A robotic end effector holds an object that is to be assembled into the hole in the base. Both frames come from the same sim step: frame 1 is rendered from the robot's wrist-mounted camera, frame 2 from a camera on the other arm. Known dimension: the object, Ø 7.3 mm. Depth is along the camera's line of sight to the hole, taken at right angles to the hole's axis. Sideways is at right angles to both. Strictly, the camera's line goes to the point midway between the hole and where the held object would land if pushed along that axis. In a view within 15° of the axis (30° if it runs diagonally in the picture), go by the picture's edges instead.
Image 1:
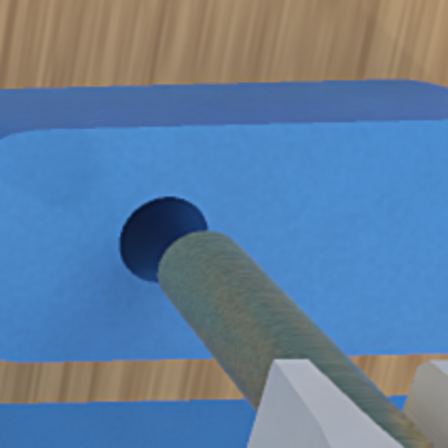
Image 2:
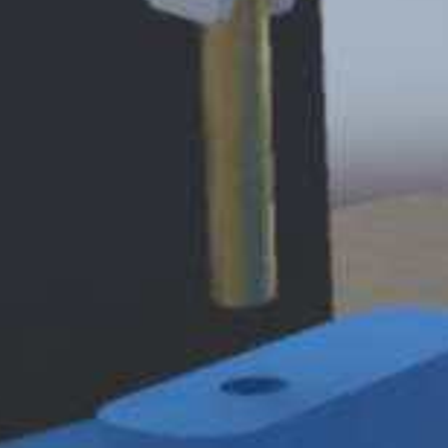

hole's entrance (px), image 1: (163, 240)
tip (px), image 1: (201, 270)
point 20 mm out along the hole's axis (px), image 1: (262, 298)
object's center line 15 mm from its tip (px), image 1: (260, 338)
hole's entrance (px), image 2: (254, 385)
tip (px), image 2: (243, 295)
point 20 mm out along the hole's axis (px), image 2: (244, 215)
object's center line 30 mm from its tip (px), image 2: (233, 31)
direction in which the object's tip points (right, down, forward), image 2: [0.07, 0.89, 0.45]
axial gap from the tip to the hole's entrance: 10.9 mm
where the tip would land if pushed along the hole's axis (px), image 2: (248, 387)
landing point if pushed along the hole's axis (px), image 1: (152, 240)
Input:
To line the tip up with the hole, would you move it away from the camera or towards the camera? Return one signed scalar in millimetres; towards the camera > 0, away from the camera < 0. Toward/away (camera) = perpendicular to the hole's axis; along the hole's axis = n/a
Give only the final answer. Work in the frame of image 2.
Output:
-0.8
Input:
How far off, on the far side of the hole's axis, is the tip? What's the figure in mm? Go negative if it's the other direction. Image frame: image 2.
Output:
-0.8
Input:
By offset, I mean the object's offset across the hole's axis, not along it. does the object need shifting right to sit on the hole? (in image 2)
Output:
yes
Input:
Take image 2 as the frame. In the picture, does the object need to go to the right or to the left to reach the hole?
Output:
It needs to go to the right.
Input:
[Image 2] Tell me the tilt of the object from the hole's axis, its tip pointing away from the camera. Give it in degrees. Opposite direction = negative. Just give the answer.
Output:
8
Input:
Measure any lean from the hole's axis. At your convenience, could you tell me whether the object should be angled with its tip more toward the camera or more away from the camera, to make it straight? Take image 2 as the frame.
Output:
Toward
